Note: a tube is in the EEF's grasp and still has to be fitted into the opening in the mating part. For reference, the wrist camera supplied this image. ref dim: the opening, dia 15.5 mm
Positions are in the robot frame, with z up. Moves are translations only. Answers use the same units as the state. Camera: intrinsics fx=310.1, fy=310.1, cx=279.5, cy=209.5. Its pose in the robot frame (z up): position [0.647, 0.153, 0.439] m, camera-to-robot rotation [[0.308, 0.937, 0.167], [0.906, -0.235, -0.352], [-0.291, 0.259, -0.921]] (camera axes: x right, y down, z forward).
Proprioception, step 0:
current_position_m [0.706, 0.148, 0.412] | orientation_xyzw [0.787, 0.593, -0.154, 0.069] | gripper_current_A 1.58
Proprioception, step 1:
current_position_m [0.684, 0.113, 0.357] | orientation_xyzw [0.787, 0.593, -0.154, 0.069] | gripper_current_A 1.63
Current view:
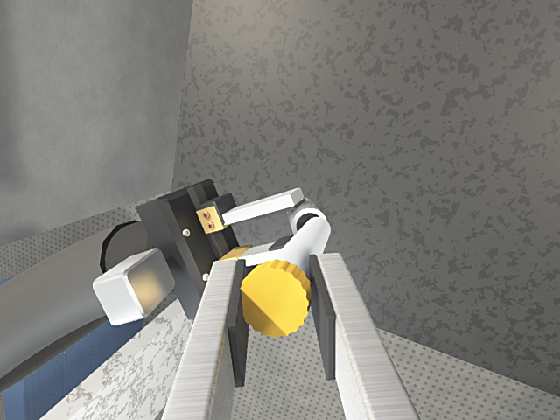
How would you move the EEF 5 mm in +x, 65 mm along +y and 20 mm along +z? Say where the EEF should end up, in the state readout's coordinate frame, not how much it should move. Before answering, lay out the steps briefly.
Now at [0.684, 0.113, 0.357]
Move by [0.005, 0.065, 0.020]
x: 0.684 + 0.005 = 0.689
y: 0.113 + 0.065 = 0.178
z: 0.357 + 0.020 = 0.377
=> [0.689, 0.178, 0.377]
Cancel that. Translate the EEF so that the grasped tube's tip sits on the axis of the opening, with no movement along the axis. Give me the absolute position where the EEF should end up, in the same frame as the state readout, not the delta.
[0.681, 0.110, 0.358]
